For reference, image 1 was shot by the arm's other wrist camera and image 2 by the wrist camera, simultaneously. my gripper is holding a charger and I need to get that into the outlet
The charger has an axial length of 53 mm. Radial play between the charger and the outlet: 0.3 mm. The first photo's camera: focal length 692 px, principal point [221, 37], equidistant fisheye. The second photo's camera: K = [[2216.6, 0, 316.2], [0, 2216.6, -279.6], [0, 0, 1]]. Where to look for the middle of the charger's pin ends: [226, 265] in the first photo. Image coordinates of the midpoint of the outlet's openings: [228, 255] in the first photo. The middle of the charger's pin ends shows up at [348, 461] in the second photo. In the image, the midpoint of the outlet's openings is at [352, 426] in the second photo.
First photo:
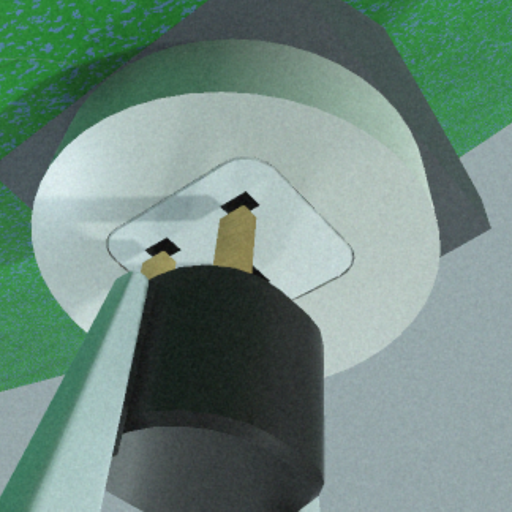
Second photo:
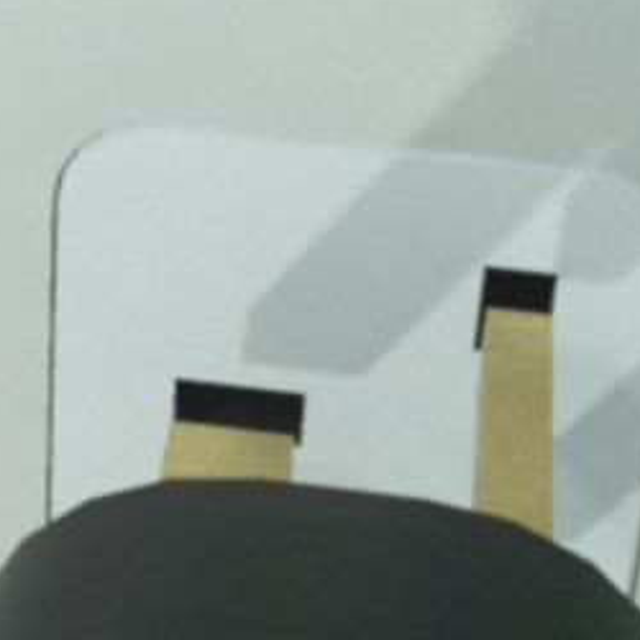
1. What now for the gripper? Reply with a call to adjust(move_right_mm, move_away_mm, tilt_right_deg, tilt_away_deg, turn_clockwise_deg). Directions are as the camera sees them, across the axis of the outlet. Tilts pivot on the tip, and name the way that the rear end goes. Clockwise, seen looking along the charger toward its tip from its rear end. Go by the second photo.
adjust(0.0, 0.1, 0, 0, 0)
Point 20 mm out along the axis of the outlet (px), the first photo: [219, 323]
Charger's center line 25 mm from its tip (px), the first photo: [215, 356]
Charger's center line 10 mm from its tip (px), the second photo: [334, 583]
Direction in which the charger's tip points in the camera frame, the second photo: [0.09, -0.44, 0.90]
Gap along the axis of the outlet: 3.3 mm
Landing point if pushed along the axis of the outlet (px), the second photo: [352, 424]
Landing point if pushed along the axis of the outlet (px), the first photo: [228, 255]
